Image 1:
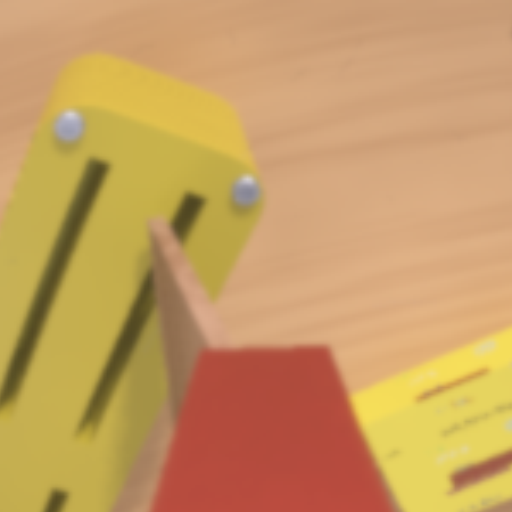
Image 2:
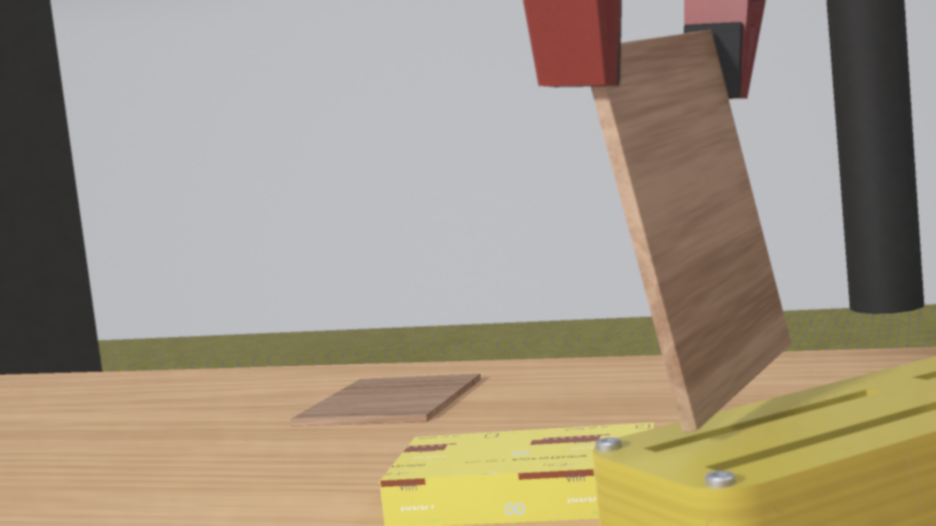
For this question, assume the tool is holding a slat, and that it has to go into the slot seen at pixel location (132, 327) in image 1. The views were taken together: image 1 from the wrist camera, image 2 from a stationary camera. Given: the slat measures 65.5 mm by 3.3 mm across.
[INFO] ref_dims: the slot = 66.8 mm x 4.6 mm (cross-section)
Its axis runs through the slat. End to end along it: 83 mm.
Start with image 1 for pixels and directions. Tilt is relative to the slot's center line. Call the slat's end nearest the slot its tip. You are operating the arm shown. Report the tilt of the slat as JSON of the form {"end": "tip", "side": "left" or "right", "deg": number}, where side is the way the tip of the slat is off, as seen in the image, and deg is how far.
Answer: {"end": "tip", "side": "left", "deg": 8}

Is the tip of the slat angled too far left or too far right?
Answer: Too far left

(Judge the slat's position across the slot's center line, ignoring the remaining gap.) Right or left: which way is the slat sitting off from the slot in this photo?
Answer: right

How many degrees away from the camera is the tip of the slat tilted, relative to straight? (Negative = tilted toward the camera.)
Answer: 5°

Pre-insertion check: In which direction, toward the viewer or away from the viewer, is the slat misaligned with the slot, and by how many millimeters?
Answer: Away from the viewer, 5.2 mm

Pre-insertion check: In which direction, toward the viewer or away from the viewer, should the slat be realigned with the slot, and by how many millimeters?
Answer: Toward the viewer, 5.2 mm

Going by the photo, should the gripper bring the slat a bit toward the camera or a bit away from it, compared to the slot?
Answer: A bit toward the camera, 5.2 mm.

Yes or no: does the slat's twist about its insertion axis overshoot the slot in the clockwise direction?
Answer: No

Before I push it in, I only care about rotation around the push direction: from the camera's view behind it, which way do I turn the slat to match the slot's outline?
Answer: Clockwise

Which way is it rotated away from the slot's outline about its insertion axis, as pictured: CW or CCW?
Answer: CCW
